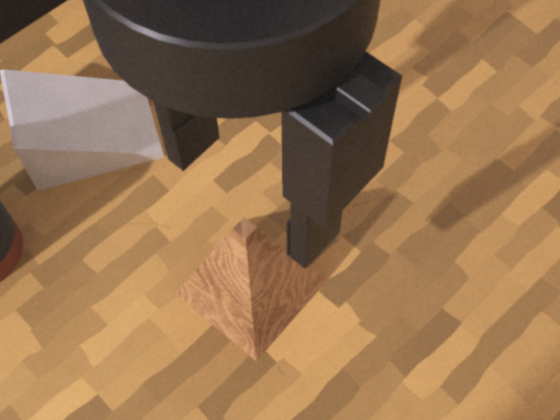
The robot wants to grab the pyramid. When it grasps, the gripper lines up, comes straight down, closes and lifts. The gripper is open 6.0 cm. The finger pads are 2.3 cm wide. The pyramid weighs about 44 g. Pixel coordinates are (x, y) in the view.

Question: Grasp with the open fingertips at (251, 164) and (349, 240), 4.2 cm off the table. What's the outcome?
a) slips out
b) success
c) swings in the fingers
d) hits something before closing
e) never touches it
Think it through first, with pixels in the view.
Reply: Way in: clear.
Between the pads: nothing. They close 1.1 cm to the side of it.
Answer: e
